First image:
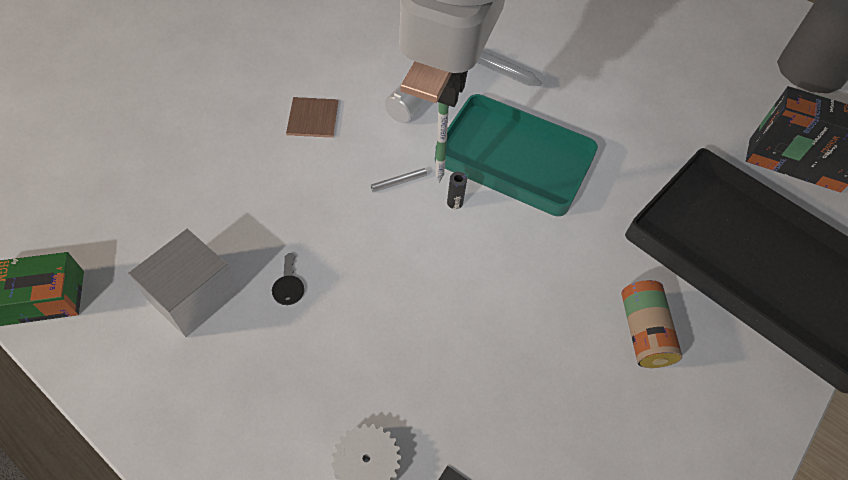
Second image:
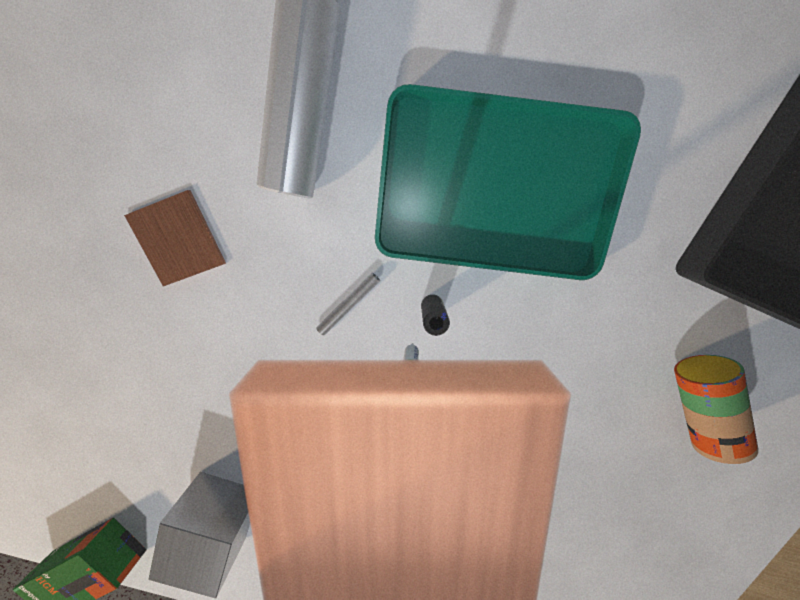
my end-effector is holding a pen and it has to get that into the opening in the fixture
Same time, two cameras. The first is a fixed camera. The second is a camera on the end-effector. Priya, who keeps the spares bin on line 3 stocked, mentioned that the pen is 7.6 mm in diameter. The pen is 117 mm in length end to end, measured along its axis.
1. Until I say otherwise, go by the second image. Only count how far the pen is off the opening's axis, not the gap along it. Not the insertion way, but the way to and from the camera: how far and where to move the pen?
10.2 mm closer to the camera
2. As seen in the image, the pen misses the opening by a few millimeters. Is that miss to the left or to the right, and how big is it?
To the left, 14.8 mm
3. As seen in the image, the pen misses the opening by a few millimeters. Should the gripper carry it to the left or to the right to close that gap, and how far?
To the right, 14.8 mm
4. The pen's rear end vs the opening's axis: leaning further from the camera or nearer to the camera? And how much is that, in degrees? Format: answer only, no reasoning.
2.3° nearer
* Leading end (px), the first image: [439, 182]
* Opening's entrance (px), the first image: [458, 178]
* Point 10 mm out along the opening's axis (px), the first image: [459, 171]
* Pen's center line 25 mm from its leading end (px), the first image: [440, 162]
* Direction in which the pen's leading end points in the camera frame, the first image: [-0.02, 0.58, 0.82]
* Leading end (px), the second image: [412, 343]
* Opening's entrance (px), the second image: [436, 323]
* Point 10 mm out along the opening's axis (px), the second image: [437, 329]
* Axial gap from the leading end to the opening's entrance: 1.4 mm
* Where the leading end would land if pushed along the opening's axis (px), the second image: [412, 342]
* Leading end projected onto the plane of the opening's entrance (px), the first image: [439, 183]
